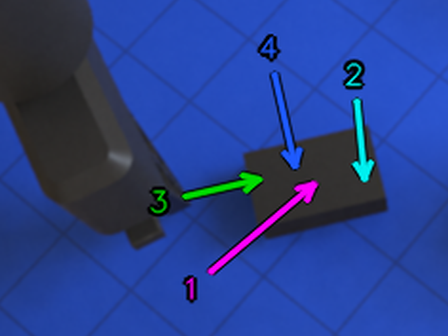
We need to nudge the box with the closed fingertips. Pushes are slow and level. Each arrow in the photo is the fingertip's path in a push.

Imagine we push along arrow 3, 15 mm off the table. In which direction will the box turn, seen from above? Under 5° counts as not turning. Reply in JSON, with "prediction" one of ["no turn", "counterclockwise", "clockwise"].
{"prediction": "no turn"}
